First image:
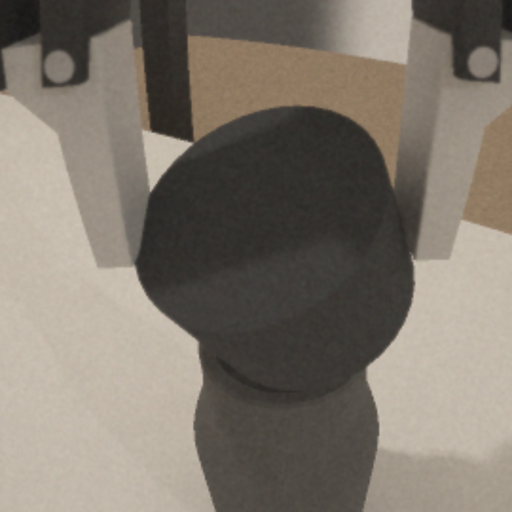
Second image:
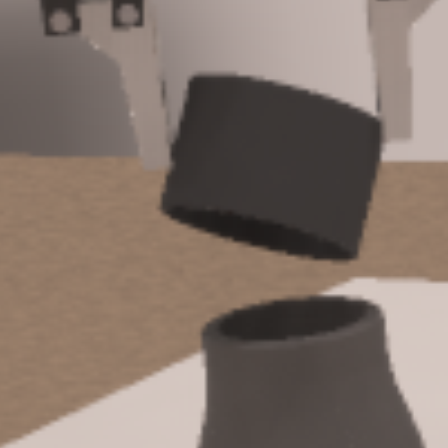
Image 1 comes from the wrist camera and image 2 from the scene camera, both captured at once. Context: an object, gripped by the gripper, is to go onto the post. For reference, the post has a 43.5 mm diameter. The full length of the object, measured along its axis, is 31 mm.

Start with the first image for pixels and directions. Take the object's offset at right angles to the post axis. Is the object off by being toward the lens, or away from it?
Toward the lens, 4.2 mm.

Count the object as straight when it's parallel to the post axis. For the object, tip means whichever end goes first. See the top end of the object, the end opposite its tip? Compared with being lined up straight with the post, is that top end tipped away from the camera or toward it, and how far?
Toward the camera, 22 degrees.

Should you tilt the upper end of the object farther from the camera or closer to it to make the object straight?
farther

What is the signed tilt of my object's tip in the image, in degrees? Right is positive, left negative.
19°

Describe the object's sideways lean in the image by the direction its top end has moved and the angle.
Left, 19°

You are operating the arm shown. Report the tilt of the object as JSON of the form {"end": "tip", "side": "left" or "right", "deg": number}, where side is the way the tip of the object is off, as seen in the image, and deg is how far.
{"end": "tip", "side": "right", "deg": 19}

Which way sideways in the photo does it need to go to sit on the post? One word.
left

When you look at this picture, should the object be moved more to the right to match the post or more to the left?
left
